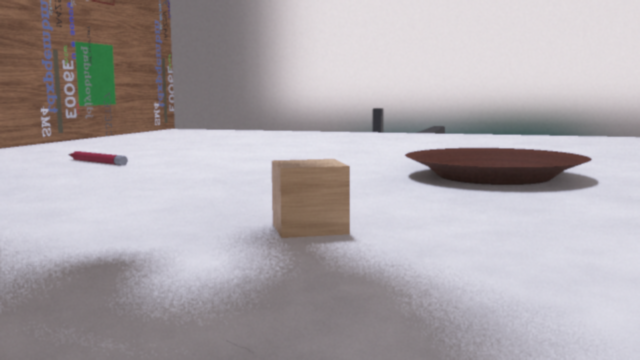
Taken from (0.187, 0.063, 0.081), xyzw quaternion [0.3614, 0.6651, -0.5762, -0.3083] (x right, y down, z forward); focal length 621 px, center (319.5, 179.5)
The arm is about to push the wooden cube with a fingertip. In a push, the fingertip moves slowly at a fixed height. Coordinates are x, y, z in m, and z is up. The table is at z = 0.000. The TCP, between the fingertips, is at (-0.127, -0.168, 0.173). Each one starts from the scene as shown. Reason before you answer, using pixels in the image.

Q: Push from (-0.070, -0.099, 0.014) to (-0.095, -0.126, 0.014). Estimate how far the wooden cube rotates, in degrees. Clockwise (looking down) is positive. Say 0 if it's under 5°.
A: Center of mass: (309, 196)
Path: (330, 223) to (314, 209)
The line of the push goes through the center of mass.
That leaves almost no lever to turn it.
Answer: 0

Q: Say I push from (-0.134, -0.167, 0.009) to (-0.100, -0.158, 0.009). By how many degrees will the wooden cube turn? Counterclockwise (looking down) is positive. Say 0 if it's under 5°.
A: Center of mass: (309, 196)
Path: (294, 201) to (274, 211)
Looking along the push, its line passes 0.022 m right of the center of mass.
Pushing on the right turns it counterclockwise.
Answer: 27
